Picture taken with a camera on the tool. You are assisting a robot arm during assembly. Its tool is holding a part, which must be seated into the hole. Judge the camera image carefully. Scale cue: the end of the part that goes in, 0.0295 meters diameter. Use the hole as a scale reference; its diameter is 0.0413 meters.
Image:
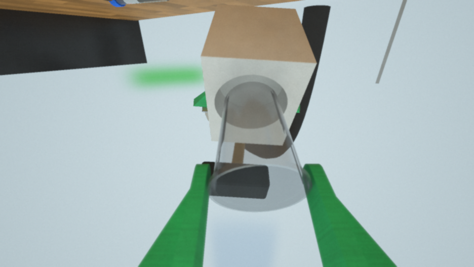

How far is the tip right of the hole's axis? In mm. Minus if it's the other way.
0
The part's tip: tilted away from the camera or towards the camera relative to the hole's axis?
Away
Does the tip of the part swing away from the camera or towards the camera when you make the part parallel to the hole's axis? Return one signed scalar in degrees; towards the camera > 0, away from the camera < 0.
5
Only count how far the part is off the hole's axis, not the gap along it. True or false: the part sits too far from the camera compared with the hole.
False
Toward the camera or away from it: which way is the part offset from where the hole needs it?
Toward
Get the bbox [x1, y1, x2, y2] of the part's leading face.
[224, 81, 278, 124]
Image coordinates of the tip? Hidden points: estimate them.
(250, 105)
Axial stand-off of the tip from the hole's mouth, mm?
3 mm
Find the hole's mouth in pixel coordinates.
(250, 106)
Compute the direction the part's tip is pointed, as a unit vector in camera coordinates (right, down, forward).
[0.00, -0.73, 0.69]
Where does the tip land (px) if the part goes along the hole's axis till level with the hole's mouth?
(250, 101)
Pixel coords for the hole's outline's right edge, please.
(287, 105)
